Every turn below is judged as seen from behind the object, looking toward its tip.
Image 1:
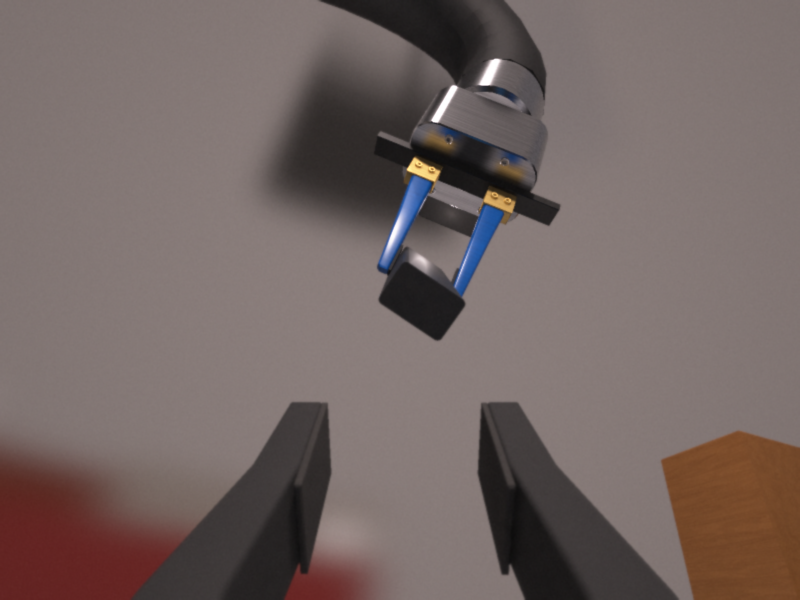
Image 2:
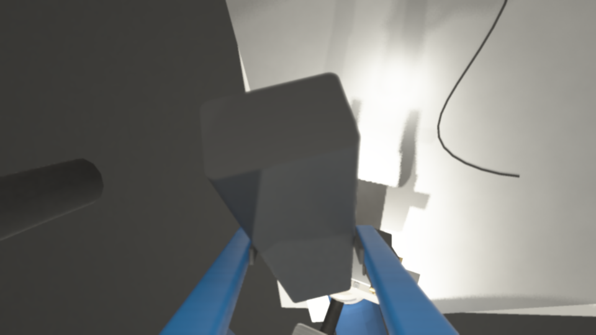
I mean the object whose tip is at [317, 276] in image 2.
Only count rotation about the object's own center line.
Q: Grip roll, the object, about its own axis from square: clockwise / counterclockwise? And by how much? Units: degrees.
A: Counterclockwise, 12°

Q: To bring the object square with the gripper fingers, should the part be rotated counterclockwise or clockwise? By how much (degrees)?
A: Clockwise, 12°
